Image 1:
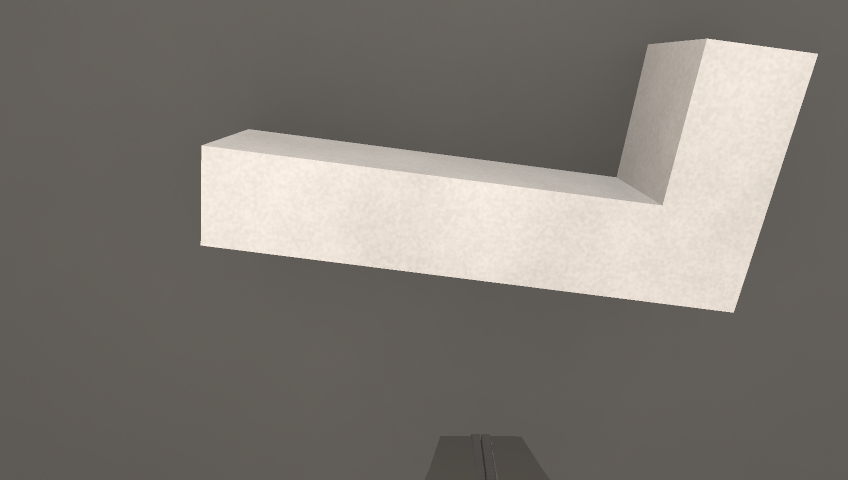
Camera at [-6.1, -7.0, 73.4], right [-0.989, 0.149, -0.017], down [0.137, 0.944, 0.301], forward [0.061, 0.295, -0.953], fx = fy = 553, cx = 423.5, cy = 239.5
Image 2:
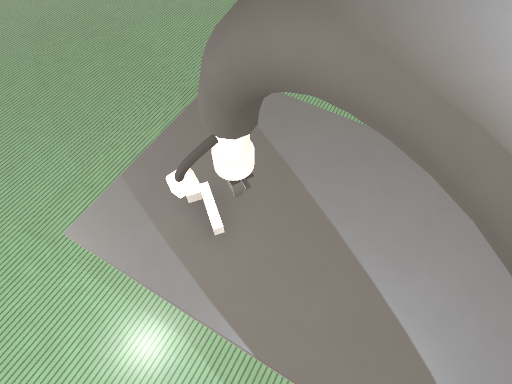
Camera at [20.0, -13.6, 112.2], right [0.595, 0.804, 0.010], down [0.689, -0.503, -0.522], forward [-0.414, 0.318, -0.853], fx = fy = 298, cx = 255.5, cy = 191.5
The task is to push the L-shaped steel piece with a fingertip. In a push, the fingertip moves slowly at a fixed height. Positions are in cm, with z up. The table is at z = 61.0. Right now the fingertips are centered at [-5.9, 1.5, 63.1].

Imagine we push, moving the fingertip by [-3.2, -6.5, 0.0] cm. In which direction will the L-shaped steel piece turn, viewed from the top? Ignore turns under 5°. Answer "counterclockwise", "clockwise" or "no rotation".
counterclockwise

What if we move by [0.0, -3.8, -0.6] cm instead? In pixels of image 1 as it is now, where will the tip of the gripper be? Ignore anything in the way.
[456, 296]
